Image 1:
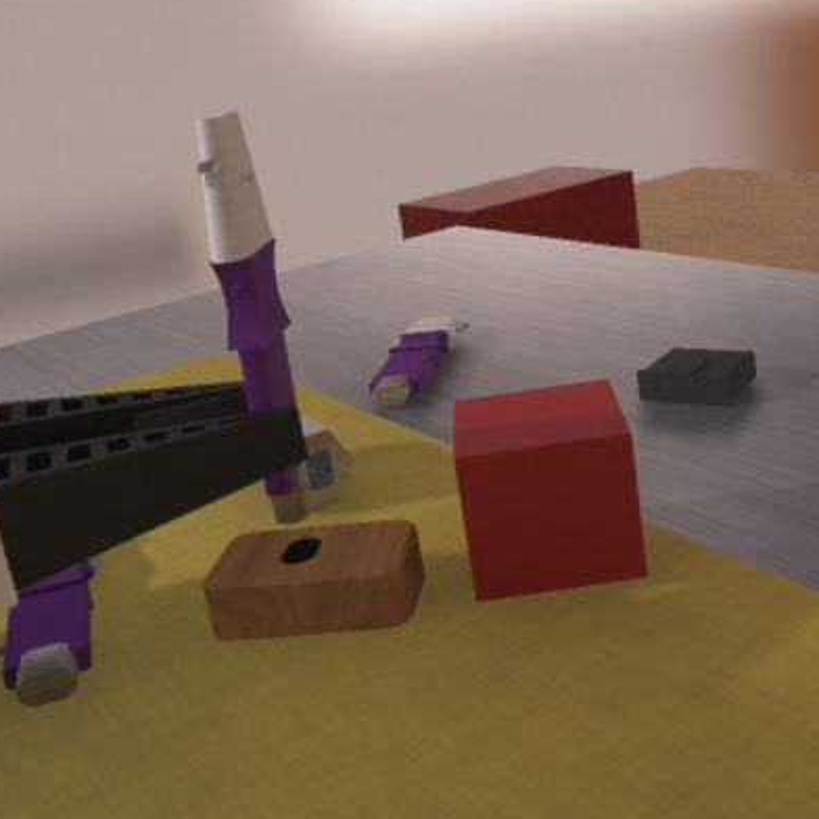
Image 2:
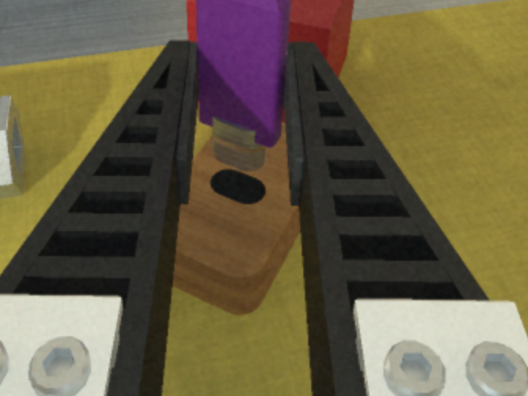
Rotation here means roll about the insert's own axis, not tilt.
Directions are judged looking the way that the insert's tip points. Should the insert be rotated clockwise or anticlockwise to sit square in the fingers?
Anticlockwise

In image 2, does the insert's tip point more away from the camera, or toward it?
Away

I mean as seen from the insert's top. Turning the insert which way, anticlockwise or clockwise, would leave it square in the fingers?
Anticlockwise

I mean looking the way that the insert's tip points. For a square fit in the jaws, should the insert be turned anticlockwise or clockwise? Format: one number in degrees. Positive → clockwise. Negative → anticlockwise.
-26.6

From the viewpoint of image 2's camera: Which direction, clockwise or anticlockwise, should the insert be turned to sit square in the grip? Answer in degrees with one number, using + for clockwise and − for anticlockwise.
-26.6
